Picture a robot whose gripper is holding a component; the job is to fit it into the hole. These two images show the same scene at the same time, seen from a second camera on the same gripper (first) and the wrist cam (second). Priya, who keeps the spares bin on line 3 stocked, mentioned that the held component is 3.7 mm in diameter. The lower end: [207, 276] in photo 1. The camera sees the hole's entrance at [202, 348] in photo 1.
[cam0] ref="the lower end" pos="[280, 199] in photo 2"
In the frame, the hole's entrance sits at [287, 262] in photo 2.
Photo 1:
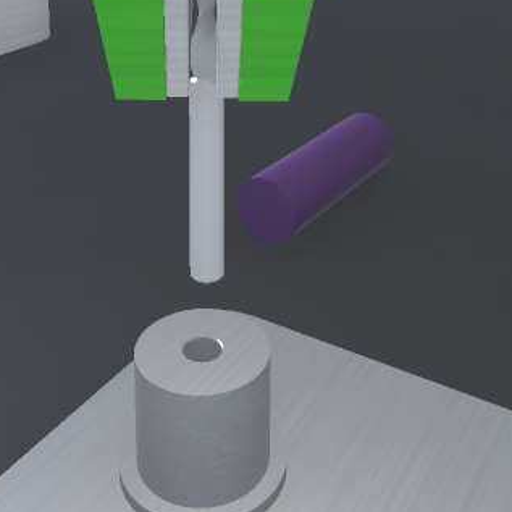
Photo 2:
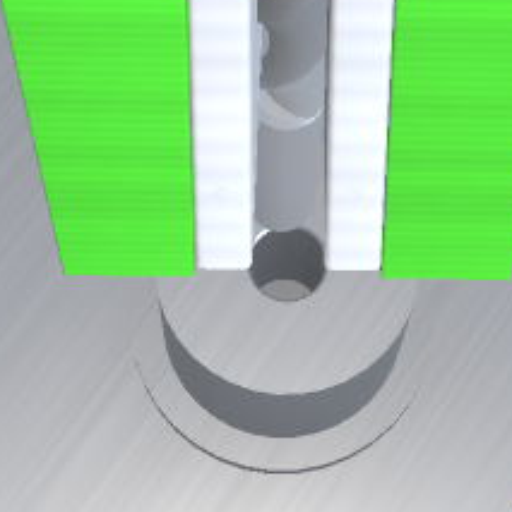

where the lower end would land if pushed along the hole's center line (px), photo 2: [278, 246]
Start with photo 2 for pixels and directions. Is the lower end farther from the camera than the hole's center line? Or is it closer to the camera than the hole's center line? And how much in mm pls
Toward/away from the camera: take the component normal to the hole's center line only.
farther, 0.9 mm
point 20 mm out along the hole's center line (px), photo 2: [295, 158]
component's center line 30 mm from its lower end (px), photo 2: [289, 39]
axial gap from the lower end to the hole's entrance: 9.5 mm
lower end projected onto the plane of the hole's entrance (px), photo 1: [207, 353]
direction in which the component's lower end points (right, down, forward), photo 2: [-0.06, 0.34, 0.94]
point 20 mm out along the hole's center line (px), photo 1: [201, 183]
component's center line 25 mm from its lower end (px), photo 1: [206, 54]
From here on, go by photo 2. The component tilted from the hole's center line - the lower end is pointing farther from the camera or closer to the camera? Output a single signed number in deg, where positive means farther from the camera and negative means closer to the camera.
4
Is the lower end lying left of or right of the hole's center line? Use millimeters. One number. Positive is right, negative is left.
-0.6
